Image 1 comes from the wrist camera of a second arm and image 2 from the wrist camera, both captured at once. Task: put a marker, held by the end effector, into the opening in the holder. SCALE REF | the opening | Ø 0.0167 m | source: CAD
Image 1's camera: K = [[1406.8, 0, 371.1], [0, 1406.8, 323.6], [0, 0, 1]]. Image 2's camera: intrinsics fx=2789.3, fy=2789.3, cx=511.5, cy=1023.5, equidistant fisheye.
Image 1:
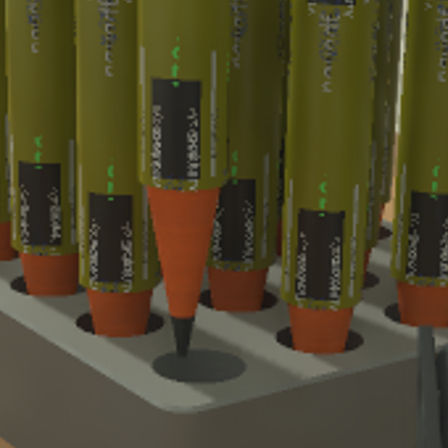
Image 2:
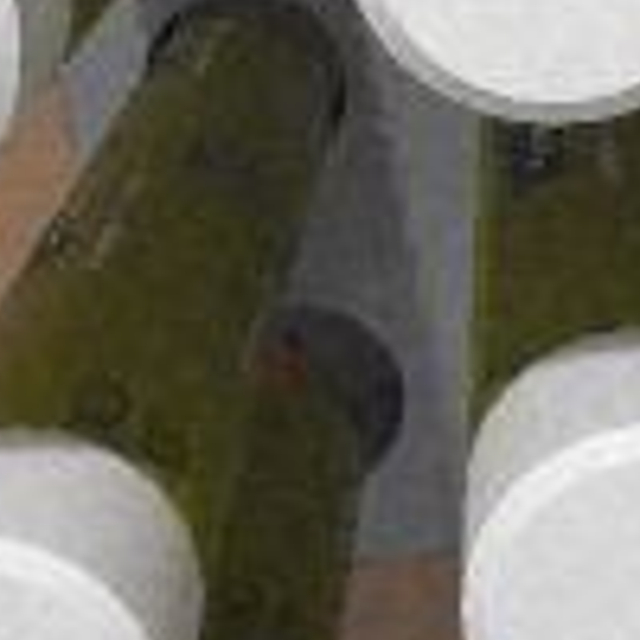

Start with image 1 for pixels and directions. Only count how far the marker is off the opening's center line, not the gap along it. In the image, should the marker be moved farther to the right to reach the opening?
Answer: Yes
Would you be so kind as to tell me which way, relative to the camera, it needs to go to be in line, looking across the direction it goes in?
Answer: Toward the camera
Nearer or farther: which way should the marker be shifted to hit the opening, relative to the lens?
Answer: Nearer
